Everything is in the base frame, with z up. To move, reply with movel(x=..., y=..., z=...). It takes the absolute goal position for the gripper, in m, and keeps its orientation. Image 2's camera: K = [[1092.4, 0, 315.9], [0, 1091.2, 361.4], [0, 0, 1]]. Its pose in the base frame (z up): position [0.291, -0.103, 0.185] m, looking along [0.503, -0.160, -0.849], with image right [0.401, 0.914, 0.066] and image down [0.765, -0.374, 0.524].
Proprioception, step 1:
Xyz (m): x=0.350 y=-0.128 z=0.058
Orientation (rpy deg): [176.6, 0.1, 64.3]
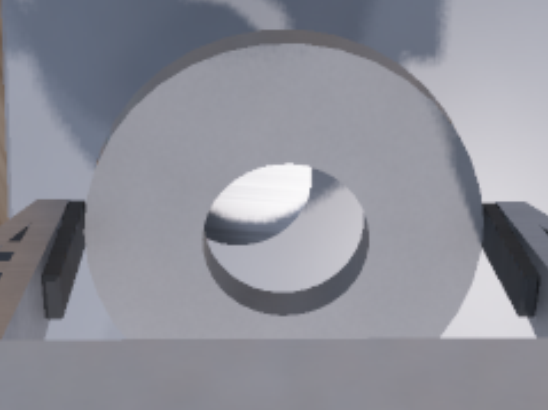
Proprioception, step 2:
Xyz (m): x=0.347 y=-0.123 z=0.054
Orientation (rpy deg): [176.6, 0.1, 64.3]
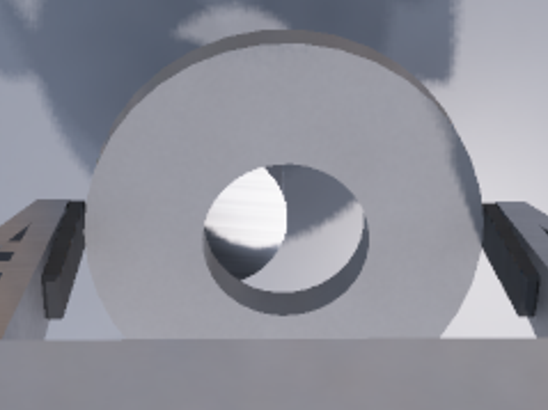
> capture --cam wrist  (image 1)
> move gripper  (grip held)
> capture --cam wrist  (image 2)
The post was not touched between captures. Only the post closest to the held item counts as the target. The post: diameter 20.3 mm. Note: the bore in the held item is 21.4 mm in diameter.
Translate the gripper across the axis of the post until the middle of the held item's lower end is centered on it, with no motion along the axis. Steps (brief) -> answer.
Now at x=0.347 y=-0.123 z=0.054
Move by x=-0.003 y=-0.009 z=0.000
x: 0.347 - 0.003 = 0.344
y: -0.123 - 0.009 = -0.132
z: 0.054 + 0.000 = 0.054
Answer: movel(x=0.344, y=-0.132, z=0.054)
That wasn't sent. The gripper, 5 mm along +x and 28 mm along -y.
movel(x=0.352, y=-0.151, z=0.054)
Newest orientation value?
[176.6, 0.1, 64.3]
